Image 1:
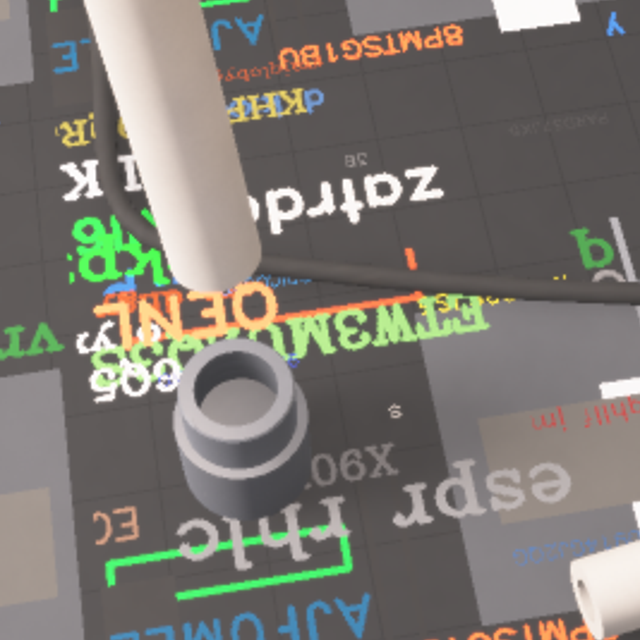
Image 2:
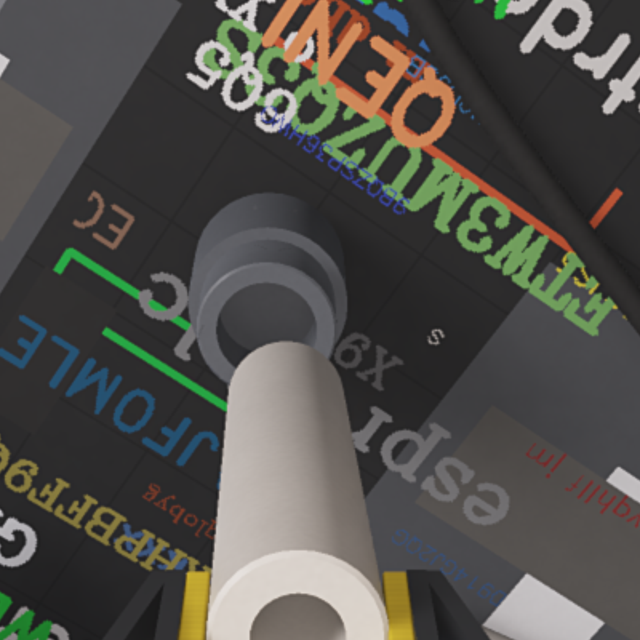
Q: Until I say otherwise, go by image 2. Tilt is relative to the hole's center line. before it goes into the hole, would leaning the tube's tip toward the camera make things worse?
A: no
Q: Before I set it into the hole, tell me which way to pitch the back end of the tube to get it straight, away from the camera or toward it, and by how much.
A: Away from the camera by 9°
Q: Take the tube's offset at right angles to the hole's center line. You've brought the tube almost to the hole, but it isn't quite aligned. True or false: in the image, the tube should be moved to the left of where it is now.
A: True
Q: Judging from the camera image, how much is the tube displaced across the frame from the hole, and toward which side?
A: 3.2 mm toward the right
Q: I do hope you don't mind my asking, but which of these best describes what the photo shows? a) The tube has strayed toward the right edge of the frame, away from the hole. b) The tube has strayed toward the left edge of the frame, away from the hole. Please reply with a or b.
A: a
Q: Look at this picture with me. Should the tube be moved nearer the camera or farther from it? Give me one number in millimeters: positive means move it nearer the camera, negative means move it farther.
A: -4.5 mm
